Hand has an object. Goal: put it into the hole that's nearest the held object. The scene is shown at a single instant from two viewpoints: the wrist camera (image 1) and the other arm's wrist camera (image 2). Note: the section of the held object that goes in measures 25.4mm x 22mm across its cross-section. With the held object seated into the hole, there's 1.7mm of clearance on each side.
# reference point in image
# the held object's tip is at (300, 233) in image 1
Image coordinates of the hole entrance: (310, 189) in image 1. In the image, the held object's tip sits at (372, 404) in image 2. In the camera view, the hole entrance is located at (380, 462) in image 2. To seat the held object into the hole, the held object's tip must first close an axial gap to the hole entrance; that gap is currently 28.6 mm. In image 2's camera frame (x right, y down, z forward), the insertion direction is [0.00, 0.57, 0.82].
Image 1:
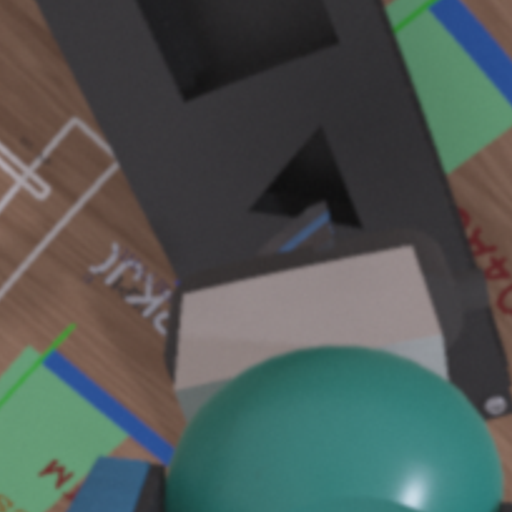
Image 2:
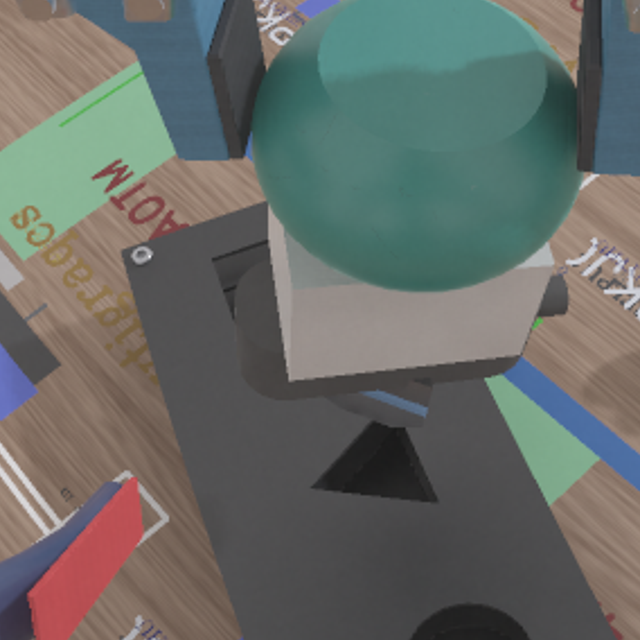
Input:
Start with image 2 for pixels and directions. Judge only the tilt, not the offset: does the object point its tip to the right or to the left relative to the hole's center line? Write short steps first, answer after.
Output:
Tip at (372, 404)
50 mm back along its center line: (393, 280)
If it were straight, that would be at (350, 266)
The difference has a component of 40.4 px to the right
At about 5.48 px/mm, that's 40.4 / 5.48 = 7.4 mm
Its tail end leans asin(7.4 / 50) = 9° that way, so its tip points to the left
Answer: left
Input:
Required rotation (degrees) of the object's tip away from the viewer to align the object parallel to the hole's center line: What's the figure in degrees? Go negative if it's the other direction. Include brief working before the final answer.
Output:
If it were straight, the object would be seen about 31° from end-on
It's seen about 27° from end-on
Its tail end leans 31 - 27 = 4° toward the viewer, so its tip points away from the viewer
Answer: -4
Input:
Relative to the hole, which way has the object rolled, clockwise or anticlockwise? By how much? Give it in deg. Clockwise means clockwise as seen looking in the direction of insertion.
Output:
11° clockwise
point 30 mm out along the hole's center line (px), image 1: (297, 233)
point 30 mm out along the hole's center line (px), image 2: (369, 399)
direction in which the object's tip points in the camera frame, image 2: [-0.16, 0.52, 0.84]
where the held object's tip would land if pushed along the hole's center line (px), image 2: (381, 464)
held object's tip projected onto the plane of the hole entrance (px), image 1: (311, 191)
